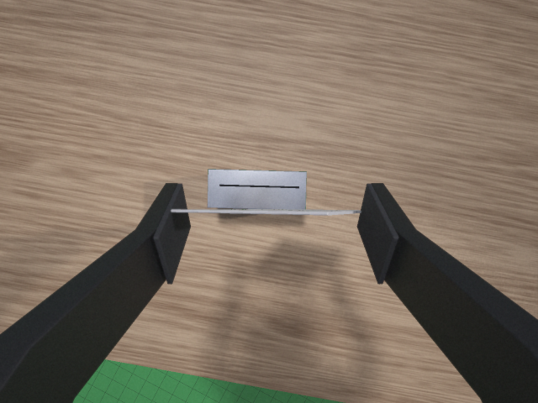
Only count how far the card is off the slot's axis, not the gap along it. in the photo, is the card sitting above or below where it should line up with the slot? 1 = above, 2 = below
2

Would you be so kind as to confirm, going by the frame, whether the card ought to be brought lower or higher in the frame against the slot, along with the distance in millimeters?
Higher, 15 mm

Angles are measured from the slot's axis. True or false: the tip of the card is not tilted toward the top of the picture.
True

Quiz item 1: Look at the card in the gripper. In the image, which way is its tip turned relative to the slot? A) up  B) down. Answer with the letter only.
B

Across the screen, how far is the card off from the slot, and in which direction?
36 mm to the right

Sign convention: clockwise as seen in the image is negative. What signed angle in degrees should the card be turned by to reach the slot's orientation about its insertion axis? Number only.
-1.6

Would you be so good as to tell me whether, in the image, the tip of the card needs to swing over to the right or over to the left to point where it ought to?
It needs to swing 26.8° over to the left.

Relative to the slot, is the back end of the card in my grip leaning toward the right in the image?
No
